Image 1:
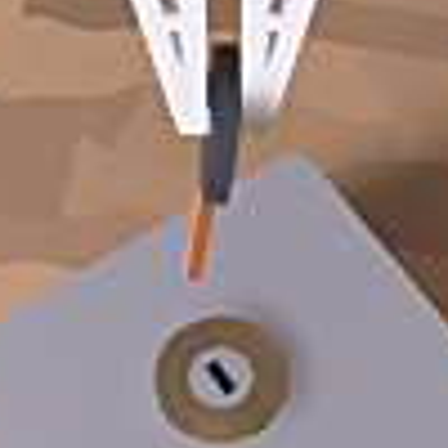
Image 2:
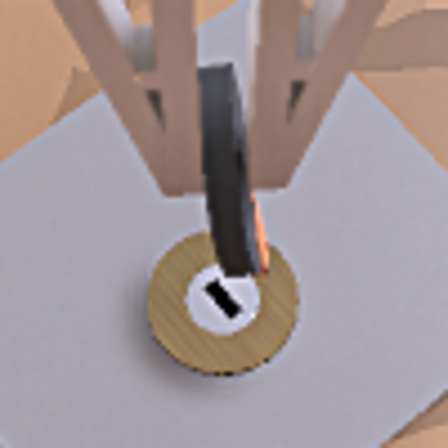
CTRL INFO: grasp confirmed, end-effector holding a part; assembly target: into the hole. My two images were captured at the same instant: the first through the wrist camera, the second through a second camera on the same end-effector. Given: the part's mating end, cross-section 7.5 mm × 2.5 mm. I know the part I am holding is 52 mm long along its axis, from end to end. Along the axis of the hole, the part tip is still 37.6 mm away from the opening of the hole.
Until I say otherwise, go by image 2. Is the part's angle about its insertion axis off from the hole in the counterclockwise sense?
No.
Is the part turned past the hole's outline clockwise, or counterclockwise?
clockwise
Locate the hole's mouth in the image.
[222, 299]
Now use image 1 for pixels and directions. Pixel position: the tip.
[192, 271]
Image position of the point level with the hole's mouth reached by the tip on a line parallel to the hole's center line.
[196, 348]
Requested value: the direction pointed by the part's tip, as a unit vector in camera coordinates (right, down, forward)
[-0.12, 0.61, 0.79]
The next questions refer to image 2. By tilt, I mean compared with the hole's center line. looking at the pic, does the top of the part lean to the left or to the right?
left
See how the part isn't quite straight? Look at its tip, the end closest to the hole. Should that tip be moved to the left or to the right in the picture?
Left
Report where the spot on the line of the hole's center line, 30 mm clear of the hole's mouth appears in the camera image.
[222, 239]
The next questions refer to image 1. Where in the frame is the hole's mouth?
[220, 377]
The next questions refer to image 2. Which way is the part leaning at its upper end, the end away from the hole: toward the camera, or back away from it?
Toward the camera
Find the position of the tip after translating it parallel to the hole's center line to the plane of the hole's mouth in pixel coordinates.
[253, 330]
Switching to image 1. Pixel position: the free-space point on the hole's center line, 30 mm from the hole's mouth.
[220, 321]
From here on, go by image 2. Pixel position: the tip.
[260, 259]
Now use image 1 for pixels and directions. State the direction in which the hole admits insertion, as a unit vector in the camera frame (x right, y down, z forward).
[0.00, 0.52, 0.85]
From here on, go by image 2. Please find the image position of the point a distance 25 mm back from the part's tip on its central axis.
[243, 213]
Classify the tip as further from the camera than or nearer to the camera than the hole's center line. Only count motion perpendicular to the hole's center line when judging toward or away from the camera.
nearer
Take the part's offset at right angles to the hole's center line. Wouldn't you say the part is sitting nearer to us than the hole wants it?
Yes
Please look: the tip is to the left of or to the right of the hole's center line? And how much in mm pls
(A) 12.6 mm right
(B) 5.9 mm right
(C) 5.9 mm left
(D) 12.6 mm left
B
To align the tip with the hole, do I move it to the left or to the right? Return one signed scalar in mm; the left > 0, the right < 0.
+5.9
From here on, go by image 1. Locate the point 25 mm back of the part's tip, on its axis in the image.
[207, 188]
